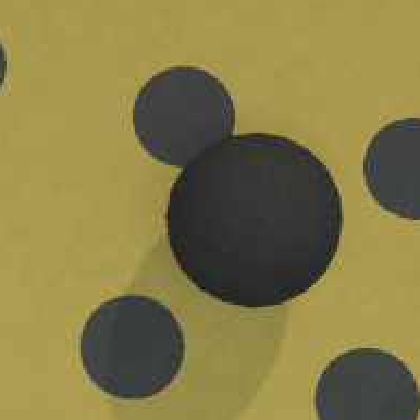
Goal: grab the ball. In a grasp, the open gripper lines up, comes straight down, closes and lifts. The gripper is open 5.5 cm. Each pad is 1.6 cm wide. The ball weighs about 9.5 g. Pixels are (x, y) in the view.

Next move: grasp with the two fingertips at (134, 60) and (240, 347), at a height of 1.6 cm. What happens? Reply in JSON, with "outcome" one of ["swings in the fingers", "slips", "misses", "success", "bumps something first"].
{"outcome": "success"}
